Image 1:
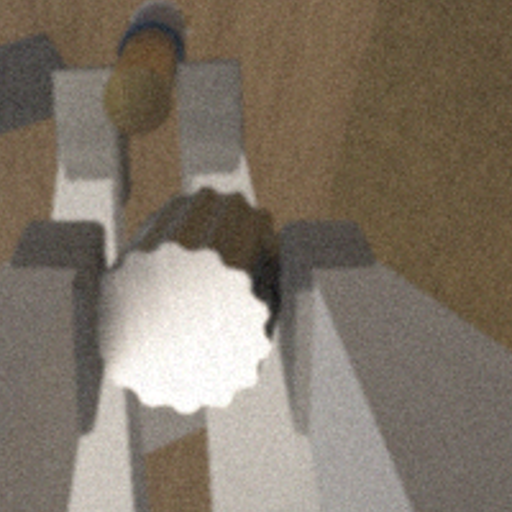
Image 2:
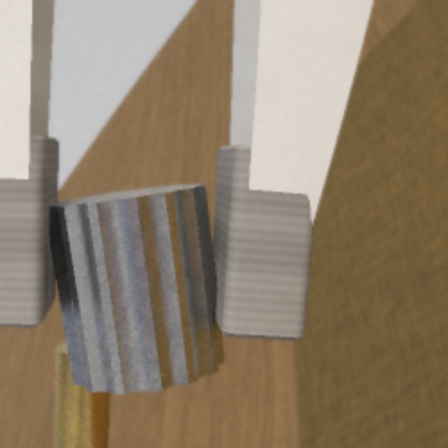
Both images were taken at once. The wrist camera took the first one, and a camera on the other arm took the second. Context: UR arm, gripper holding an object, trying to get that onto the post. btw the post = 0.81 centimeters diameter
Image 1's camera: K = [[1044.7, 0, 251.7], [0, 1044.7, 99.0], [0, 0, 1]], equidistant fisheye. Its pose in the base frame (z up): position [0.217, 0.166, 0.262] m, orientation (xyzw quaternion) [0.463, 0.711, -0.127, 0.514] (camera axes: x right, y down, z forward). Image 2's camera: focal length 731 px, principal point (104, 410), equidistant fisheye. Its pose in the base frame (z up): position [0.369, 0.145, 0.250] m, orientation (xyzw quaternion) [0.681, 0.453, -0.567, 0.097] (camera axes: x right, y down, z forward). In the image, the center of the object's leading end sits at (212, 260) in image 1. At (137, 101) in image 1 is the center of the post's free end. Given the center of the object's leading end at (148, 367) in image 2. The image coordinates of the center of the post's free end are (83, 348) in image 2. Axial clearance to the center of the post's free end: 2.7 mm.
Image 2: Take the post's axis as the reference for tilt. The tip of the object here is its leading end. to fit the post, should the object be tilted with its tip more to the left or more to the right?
left
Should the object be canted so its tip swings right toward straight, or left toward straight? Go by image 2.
Left
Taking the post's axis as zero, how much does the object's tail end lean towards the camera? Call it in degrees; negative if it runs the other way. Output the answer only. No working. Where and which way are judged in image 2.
+1
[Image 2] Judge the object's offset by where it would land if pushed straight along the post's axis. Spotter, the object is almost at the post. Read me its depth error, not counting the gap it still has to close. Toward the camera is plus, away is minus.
+18.4 mm
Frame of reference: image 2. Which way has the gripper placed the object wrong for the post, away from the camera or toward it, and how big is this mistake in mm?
Toward the camera, 18.4 mm.
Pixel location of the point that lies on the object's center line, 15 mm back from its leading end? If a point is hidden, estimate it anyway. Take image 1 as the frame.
(188, 309)
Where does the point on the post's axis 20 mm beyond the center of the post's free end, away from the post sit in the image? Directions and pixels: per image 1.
(126, 139)
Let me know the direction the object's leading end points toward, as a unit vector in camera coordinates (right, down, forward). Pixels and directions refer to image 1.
[0.13, -0.19, 0.97]
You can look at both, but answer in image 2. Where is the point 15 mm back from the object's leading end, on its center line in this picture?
(131, 242)
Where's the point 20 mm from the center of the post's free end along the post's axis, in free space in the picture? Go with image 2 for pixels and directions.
(88, 208)
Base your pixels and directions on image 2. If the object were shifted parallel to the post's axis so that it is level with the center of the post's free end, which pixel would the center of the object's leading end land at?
(147, 389)
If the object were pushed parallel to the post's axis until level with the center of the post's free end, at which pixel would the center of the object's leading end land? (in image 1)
(212, 253)
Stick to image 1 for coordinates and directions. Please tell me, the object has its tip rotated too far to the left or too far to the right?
Too far to the right.
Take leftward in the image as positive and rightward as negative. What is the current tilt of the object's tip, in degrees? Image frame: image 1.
-10°
